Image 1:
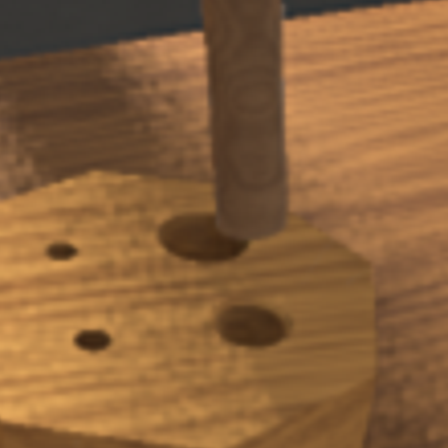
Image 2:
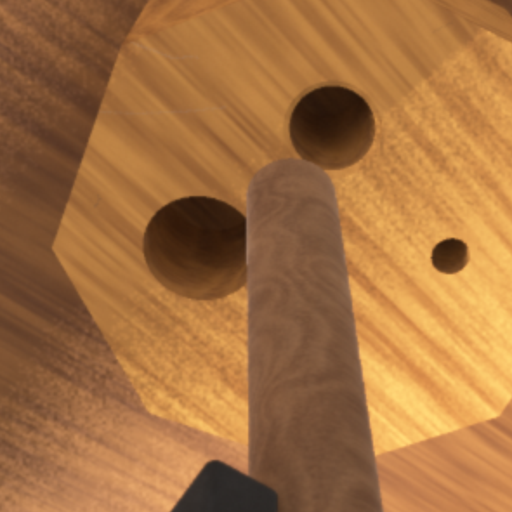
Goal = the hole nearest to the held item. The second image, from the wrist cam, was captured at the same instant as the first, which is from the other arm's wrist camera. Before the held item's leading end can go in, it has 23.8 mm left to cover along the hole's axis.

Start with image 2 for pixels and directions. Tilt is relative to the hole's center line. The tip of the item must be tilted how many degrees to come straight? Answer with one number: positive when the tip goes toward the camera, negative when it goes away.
-8°

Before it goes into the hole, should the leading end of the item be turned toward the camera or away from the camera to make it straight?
away

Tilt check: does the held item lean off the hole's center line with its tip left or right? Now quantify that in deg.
2° left

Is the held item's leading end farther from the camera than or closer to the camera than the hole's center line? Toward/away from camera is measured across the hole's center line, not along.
farther

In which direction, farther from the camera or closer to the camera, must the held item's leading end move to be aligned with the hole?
closer
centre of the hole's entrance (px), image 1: (250, 321)
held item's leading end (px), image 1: (252, 222)
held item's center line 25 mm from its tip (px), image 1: (247, 134)
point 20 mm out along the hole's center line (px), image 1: (258, 258)
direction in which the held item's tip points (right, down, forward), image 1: [0.12, 0.84, 0.53]
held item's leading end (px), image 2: (291, 198)
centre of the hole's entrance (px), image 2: (332, 131)
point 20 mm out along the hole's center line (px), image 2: (336, 162)
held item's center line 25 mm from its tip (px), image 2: (296, 267)
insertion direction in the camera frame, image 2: [-0.08, -0.54, 0.84]
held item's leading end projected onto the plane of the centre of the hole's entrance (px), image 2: (291, 158)
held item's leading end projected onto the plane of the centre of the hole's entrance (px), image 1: (243, 297)

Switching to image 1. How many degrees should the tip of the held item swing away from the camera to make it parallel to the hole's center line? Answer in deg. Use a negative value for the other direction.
1

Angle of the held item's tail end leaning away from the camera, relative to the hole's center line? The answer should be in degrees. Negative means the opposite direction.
1
